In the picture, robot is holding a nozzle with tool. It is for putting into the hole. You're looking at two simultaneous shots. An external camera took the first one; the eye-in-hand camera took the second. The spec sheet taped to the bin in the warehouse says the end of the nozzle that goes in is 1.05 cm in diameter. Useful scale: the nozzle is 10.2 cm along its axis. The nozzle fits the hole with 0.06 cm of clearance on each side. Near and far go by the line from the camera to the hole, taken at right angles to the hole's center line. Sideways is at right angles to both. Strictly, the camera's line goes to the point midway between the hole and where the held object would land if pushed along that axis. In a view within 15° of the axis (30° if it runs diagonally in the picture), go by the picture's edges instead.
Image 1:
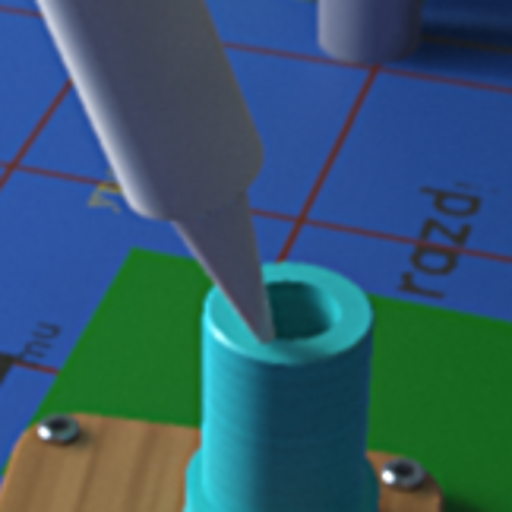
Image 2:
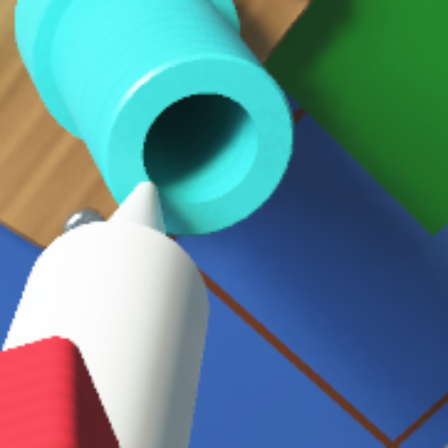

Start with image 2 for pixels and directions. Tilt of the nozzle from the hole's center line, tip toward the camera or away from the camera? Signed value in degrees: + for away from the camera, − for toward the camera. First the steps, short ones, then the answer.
Tip at (146, 191)
30 mm back along its center line: (112, 322)
If it were straight, that would be at (229, 338)
The difference has a component of 63.2 px toward the camera
At about 9.92 px/mm, that's 63.2 / 9.92 = 6.4 mm
Its rear end leans asin(6.4 / 30) = 12° that way, so its tip points away from the camera
Answer: 12
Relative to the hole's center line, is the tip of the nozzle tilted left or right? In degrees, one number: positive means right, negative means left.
15
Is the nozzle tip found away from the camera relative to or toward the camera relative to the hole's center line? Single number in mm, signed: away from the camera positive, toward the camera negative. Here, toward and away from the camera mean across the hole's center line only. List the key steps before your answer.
Image 2: tip at (146, 191), hole at (200, 148)
Image 1: tip at (265, 337), hole at (289, 309)
Let g be the gap along the axis, d the offset away from image 2's camera, and s the offset to the right in image 2
s ≈ -6.7 mm
In image 2 it looks 0.6 mm out along the axis: 0.48 g + 0.88 d + 0.03 s = 0.6
In image 1 it looks -3.3 mm out along the axis: 0.8 g - 0.29 d + 0.53 s = -3.3
Solving: g = 0.5 mm, d = 0.6 mm
Answer: 0.6
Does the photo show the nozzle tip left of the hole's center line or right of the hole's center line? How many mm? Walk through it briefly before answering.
Tip at (146, 191), hole at (200, 148)
Gap along the axis ≈ 0.5 mm
Pushed straight in, it lands at (145, 188)
Its miss has a component of 67.5 px left
Scale that way ≈ 10.1 px/mm
Offset = 67.5 / 10.1 = 6.7 mm
Answer: 6.7 mm left
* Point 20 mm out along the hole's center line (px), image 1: (294, 168)
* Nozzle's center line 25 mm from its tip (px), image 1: (198, 180)
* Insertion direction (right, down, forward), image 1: [0.06, 0.85, 0.52]
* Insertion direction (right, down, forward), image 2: [-0.19, -0.43, 0.88]
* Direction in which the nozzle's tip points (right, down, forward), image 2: [0.15, -0.39, 0.91]
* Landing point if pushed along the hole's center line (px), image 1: (265, 340)
